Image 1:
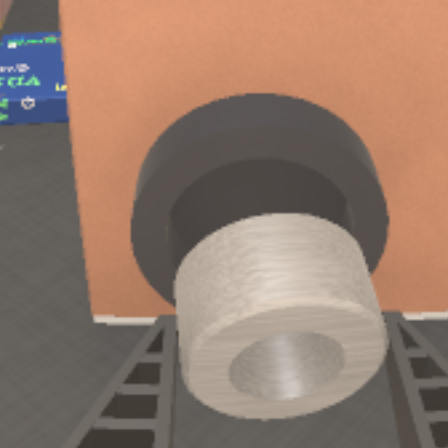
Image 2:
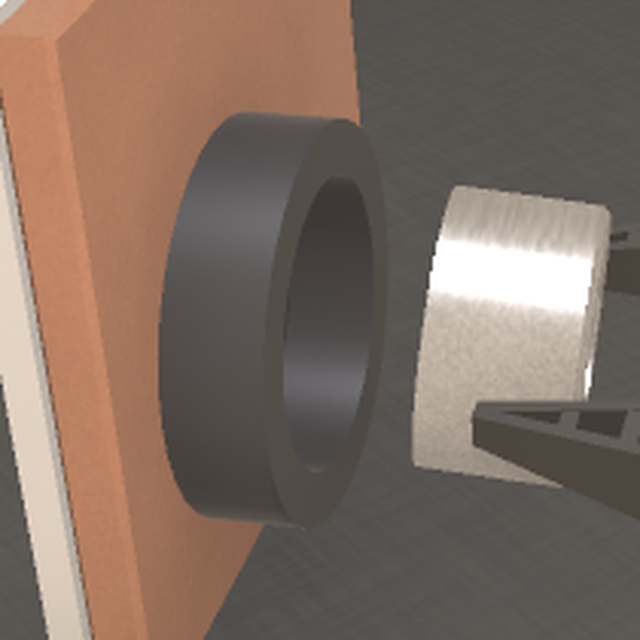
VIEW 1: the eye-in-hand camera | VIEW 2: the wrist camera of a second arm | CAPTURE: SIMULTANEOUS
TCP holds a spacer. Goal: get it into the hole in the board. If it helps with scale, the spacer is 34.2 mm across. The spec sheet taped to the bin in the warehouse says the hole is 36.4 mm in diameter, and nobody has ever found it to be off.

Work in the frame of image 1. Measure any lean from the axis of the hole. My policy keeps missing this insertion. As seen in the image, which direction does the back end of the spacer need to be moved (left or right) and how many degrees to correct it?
Left, 4.9 degrees
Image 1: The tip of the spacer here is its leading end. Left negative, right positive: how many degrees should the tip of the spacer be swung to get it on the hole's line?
4.9°
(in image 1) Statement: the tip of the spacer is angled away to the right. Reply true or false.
false
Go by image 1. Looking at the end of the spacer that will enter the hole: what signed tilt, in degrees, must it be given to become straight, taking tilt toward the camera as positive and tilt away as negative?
-8.0°
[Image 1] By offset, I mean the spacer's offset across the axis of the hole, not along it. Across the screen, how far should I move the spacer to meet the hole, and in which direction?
1.2 mm to the left
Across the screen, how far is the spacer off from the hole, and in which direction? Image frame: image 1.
1.2 mm to the right
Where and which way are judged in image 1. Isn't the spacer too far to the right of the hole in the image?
Yes
